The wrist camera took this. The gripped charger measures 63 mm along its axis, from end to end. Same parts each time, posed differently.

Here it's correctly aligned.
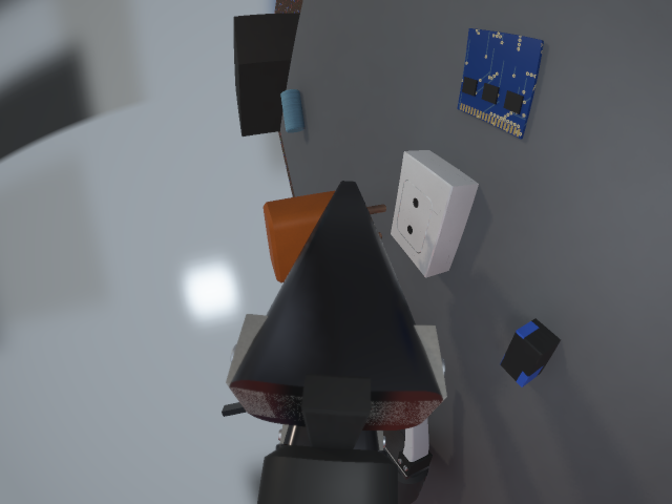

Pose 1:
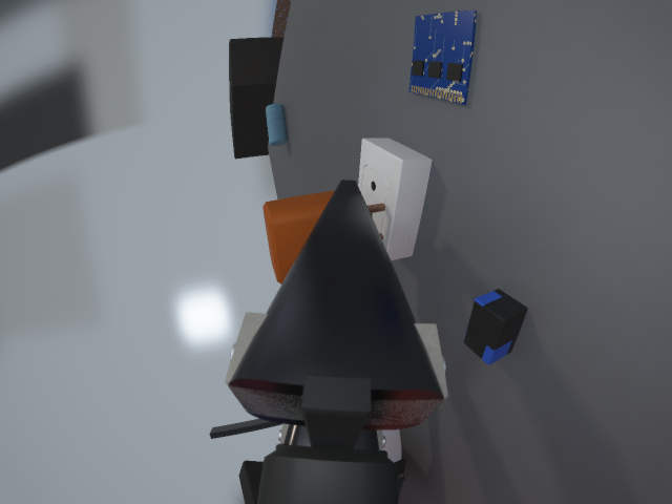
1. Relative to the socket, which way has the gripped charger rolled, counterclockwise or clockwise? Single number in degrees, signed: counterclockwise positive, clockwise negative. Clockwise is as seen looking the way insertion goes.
+2
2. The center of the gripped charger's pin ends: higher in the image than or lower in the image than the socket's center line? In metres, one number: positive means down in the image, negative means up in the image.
+0.0132
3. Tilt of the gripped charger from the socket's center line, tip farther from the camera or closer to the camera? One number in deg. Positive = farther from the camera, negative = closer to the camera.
-2
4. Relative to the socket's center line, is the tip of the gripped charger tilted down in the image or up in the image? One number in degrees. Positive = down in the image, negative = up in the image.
-2
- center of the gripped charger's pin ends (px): (382, 222)

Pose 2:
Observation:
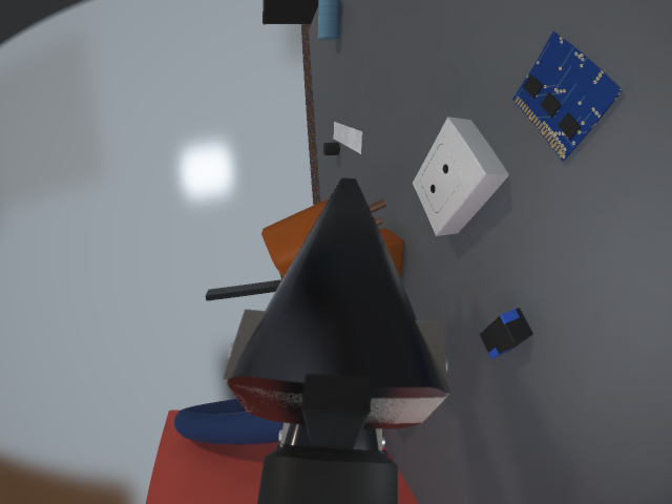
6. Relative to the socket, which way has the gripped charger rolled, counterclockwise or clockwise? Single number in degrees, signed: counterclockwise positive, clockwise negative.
-2
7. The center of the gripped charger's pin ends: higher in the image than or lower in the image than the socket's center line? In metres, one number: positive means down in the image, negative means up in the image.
+0.0172
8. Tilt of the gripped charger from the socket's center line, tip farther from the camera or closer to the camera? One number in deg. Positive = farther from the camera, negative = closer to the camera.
-3
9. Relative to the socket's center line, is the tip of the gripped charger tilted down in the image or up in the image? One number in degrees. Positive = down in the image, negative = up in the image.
-18
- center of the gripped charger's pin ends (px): (382, 211)

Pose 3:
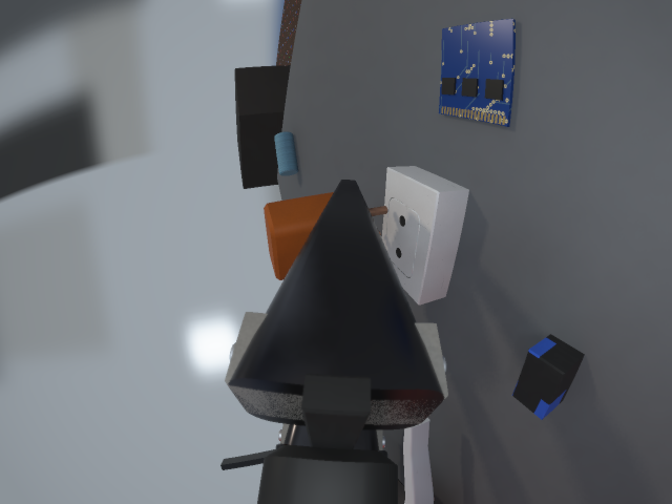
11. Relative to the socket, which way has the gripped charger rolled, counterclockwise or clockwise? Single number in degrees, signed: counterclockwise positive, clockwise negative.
-21
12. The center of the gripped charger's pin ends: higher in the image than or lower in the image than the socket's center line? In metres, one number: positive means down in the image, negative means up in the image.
-0.0096
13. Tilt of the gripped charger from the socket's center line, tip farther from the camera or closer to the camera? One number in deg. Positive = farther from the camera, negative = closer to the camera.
-1
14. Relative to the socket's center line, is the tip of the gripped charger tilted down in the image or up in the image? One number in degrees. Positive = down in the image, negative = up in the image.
-2
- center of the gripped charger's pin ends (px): (382, 222)

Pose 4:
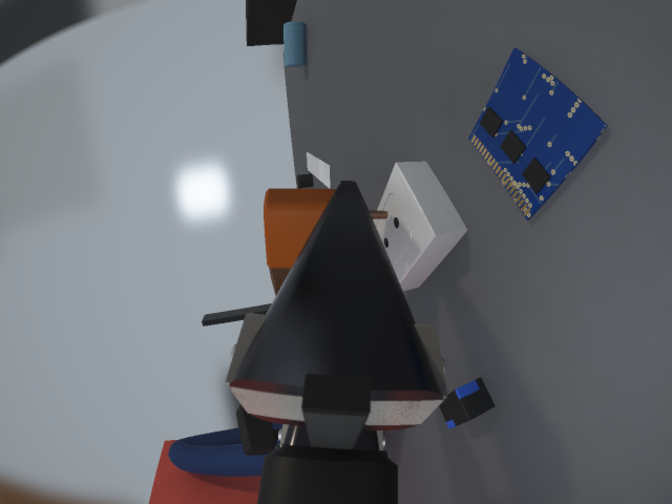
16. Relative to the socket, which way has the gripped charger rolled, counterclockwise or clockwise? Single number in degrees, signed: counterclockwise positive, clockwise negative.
+19
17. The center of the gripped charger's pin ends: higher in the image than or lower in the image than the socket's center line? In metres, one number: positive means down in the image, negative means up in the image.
-0.0026
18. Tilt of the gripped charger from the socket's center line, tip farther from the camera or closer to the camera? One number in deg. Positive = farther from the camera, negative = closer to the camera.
-6
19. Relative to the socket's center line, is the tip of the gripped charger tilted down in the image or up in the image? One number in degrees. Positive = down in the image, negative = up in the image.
+8
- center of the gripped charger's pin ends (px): (383, 229)

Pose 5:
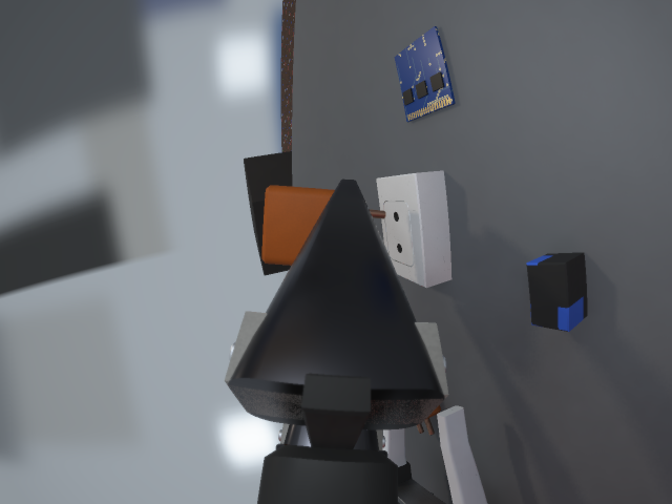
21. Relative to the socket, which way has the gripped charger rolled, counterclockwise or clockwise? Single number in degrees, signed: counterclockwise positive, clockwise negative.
-1
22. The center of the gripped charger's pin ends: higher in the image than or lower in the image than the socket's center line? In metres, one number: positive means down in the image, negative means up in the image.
-0.0019
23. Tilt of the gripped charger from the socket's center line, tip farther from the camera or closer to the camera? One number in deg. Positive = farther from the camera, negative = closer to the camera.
-11
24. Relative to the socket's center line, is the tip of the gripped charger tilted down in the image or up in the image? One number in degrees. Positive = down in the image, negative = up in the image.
+16
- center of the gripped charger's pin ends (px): (383, 232)

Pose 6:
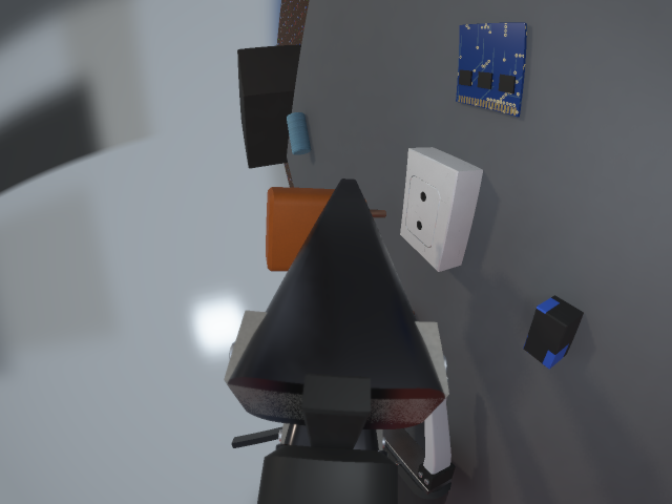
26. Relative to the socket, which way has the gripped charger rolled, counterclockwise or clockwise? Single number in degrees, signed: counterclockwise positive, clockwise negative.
+8
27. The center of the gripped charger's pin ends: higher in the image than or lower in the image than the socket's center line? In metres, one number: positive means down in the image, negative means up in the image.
+0.0066
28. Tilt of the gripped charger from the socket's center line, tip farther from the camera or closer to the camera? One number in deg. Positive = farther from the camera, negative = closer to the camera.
+1
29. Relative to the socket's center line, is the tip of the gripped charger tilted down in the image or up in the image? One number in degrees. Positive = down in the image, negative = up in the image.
+11
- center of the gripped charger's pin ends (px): (382, 230)

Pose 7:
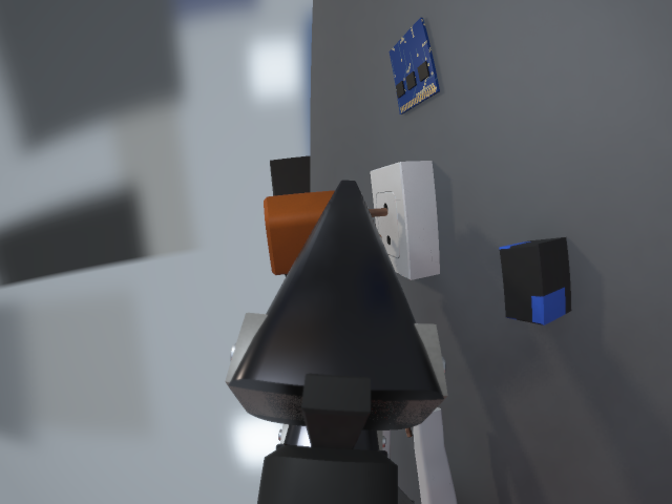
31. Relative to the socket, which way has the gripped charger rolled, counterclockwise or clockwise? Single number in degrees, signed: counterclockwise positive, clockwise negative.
-37
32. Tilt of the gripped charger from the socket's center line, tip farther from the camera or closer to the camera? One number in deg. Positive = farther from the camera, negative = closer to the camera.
0
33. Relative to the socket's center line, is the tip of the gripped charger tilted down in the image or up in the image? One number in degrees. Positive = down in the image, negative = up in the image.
+2
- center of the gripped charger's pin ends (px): (383, 225)
